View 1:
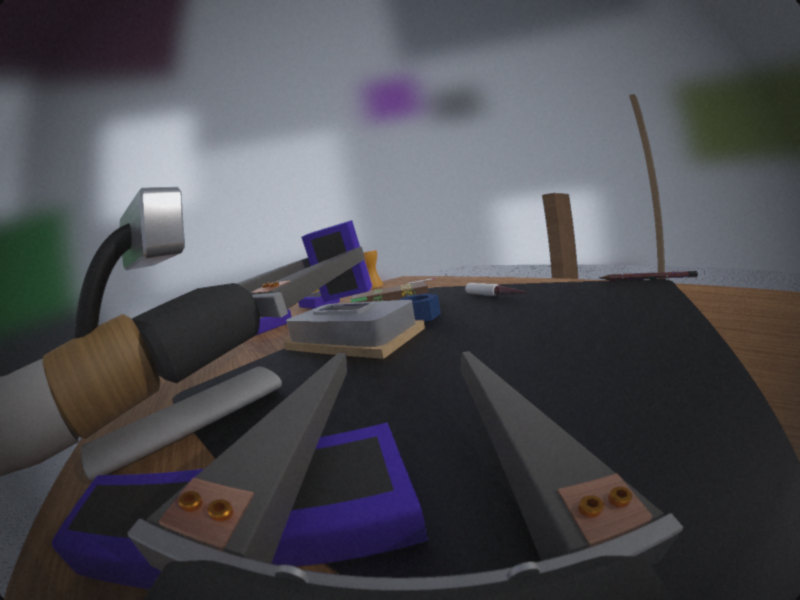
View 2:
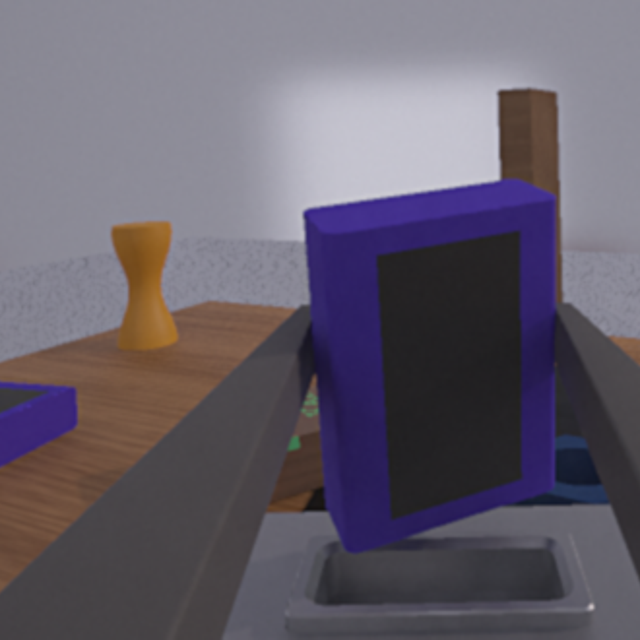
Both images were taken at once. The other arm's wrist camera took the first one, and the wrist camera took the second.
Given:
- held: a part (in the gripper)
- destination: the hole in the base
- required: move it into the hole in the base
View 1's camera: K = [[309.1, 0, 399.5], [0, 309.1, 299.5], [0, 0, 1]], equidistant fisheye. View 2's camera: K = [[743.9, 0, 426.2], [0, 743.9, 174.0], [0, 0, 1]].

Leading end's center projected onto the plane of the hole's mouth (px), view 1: [349, 304]
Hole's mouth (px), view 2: [438, 568]
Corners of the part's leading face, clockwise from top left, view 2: [323, 500], [517, 443], [559, 488], [347, 557]

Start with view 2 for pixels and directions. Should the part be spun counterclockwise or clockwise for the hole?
Clockwise
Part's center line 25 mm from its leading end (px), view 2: [437, 386]

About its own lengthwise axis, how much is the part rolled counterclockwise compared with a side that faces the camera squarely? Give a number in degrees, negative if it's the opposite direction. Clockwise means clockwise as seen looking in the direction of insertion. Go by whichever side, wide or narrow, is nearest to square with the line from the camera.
22.4
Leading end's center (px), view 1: [347, 293]

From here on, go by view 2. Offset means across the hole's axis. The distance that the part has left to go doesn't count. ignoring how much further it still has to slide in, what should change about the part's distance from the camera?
make it closer

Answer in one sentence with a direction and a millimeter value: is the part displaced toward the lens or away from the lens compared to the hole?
It is displaced 9.0 mm away from the lens.
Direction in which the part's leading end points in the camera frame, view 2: [0.04, 0.97, 0.24]
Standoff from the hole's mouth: 10.3 mm
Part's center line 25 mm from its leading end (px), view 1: [339, 268]
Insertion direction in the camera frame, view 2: [0.03, 1.00, 0.05]
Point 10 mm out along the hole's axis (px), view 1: [340, 296]

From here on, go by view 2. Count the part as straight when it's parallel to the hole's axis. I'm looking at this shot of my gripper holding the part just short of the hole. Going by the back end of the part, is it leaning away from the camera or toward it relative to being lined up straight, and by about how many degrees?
Toward the camera, 11.2°
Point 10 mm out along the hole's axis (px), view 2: [437, 518]
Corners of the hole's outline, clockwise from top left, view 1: [318, 310], [331, 305], [369, 303], [356, 309]

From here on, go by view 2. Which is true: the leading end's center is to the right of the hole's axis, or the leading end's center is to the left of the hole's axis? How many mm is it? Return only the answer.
1.1 mm right
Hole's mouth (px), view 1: [343, 307]

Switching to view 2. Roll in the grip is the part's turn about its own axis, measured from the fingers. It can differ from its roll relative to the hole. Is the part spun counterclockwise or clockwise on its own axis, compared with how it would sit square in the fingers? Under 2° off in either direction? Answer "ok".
Counterclockwise
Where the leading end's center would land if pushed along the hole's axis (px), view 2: [443, 542]
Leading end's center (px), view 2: [441, 494]

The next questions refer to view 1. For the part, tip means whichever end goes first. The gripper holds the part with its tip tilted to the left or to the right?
The tip is tilted to the right.

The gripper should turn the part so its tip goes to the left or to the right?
So the tip goes to the left.
